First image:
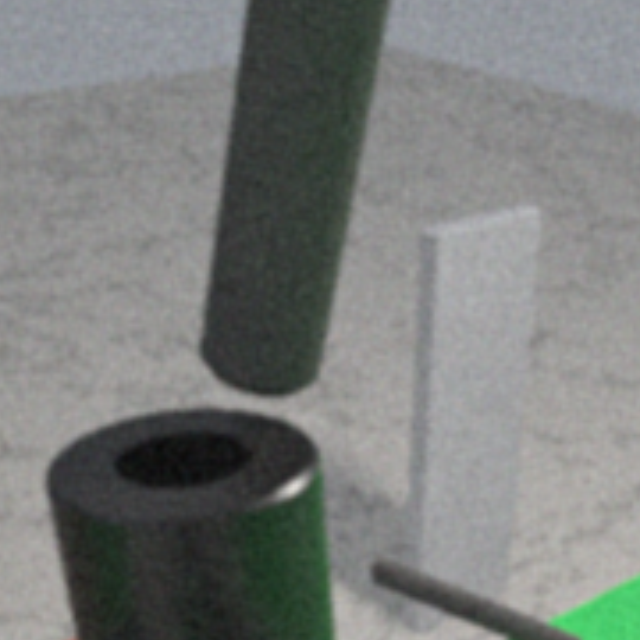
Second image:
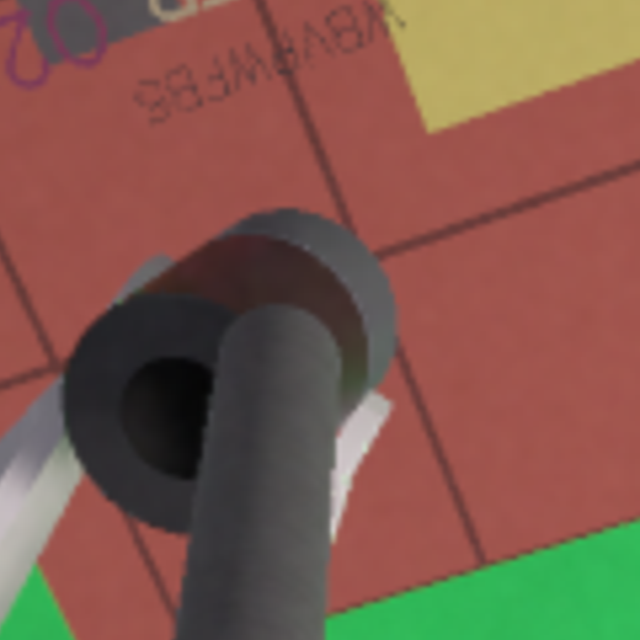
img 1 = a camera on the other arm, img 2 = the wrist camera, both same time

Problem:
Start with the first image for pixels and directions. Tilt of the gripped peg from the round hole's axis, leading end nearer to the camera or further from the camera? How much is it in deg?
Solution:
4 deg further

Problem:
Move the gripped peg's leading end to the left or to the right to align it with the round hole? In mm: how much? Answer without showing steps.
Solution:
6.5 mm left

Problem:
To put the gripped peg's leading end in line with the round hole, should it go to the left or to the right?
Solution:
left

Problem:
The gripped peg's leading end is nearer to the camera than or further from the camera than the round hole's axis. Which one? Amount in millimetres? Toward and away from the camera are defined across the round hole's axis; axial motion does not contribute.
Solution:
9.4 mm further

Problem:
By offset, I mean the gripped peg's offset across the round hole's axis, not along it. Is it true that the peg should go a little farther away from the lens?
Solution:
No

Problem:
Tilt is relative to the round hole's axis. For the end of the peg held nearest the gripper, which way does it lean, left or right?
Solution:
right
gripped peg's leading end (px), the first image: x=257, y=377
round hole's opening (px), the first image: x=182, y=459
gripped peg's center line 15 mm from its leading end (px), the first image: x=288, y=189
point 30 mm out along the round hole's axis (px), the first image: x=120, y=20
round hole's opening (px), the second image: x=180, y=418
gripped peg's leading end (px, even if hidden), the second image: x=280, y=355
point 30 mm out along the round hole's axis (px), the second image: x=56, y=527
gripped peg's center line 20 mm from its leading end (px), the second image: x=268, y=464
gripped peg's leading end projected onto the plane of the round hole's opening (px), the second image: x=287, y=349
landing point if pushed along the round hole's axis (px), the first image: x=260, y=404

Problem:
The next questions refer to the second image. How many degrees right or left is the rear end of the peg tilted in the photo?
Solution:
12° right.

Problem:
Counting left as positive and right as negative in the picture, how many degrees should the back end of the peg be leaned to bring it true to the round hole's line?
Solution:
12°

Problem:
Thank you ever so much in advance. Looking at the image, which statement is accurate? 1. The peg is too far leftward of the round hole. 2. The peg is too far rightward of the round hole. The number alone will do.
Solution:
2

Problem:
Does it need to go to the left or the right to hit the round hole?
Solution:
left
